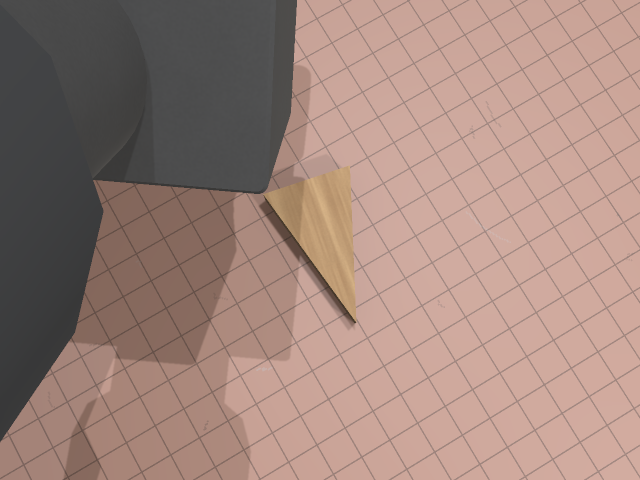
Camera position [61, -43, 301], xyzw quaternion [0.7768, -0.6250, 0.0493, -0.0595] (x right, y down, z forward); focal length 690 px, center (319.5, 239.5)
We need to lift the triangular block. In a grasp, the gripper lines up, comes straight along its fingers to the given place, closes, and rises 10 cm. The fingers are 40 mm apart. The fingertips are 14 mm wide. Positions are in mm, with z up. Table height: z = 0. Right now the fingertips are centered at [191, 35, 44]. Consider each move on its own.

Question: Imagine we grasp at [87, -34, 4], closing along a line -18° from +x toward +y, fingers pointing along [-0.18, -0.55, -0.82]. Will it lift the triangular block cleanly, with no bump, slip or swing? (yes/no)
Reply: no

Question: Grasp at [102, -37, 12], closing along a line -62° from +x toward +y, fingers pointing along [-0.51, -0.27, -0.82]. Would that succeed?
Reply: Yes

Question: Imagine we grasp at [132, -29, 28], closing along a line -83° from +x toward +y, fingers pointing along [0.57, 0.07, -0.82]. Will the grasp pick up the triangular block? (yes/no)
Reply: no

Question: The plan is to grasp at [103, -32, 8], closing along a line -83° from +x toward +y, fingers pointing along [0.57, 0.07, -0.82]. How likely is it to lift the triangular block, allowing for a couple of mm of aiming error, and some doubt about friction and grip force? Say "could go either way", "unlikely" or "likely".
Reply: could go either way

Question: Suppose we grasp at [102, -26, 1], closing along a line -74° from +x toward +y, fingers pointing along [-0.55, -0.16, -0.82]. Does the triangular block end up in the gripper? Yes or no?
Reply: No

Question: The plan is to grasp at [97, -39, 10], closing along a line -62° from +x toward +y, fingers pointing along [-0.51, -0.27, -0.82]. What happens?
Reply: It's held firmly, and lifts cleanly.
